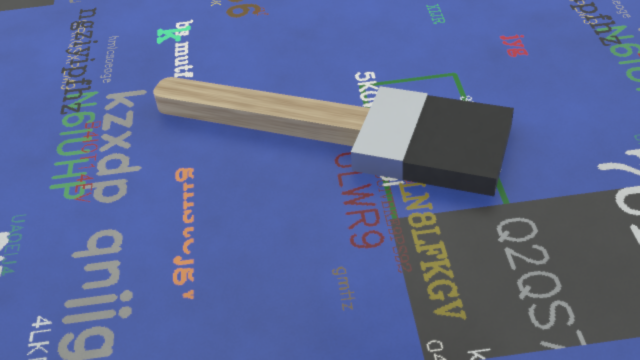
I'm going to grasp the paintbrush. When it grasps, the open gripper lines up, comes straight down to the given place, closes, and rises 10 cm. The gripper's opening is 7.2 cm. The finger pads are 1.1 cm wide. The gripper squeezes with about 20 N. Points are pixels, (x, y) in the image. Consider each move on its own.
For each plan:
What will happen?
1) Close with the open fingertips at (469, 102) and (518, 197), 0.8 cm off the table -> It slips out as the fingers close.
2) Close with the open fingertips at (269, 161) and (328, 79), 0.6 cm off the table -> It's held firmly, and lifts cleanly.
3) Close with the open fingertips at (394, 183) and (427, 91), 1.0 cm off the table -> It's held firmly, and lifts cleanly.
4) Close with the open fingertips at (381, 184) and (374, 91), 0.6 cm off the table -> It's held firmly, and lifts cleanly.
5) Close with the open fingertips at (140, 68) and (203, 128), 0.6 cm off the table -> It slips out as the fingers close.
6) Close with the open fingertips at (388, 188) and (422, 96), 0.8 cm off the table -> It's held firmly, and lifts cleanly.
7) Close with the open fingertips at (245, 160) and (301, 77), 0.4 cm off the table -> It's held firmly, and lifts cleanly.
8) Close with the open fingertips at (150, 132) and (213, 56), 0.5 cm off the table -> It's held firmly, and lifts cleanly.
